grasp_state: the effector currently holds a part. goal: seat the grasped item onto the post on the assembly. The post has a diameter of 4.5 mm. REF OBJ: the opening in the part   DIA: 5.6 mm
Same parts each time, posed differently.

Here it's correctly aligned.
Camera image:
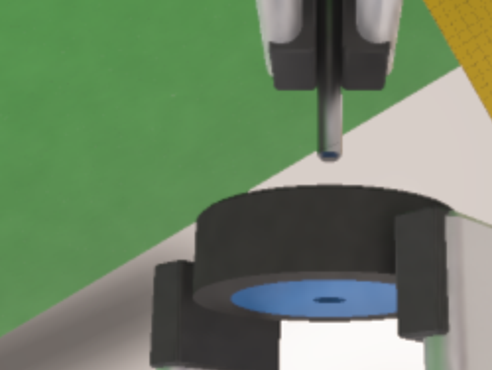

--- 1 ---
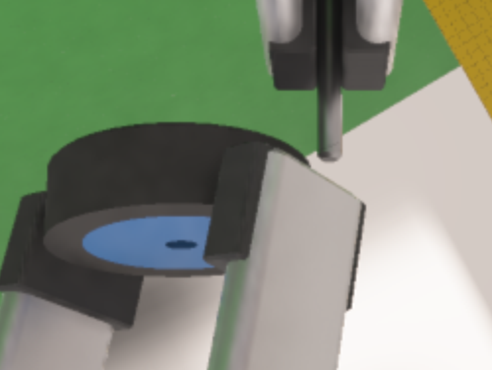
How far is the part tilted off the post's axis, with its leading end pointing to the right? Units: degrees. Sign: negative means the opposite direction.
-2
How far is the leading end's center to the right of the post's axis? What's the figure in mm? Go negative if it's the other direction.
-25.6
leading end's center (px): x=181, y=170
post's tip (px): x=329, y=159

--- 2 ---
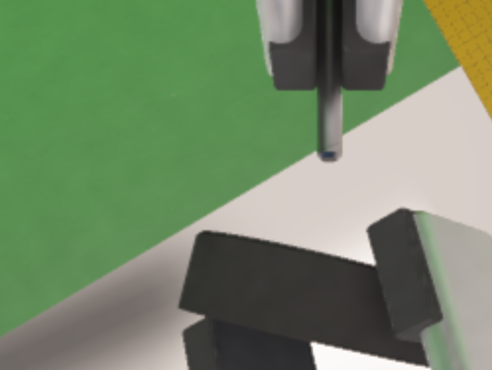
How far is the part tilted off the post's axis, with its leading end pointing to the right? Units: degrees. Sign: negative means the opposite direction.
13
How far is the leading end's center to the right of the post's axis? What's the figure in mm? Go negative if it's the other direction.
-0.6
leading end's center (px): x=325, y=261
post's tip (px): x=329, y=159

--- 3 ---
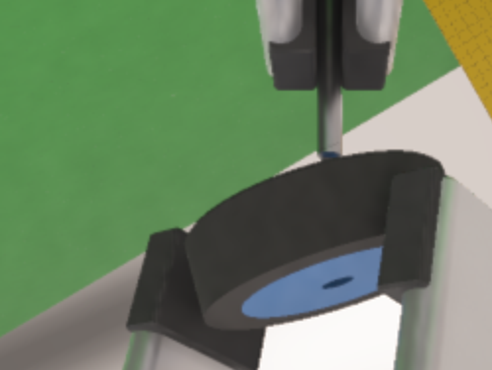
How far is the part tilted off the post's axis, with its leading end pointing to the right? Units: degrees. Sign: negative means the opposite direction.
-17
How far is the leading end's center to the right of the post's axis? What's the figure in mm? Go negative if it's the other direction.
-2.5
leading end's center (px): x=314, y=207
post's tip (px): x=329, y=159

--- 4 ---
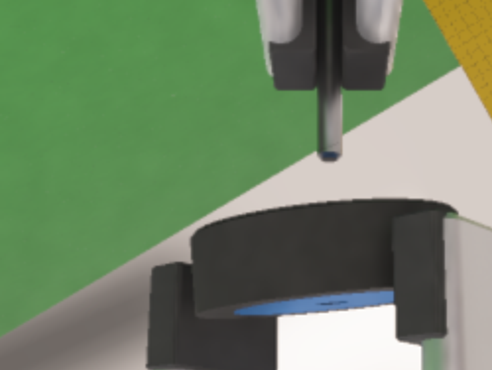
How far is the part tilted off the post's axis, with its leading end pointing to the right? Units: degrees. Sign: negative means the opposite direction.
-6
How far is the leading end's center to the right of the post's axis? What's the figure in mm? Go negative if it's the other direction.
-0.9
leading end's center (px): x=323, y=223
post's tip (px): x=329, y=159
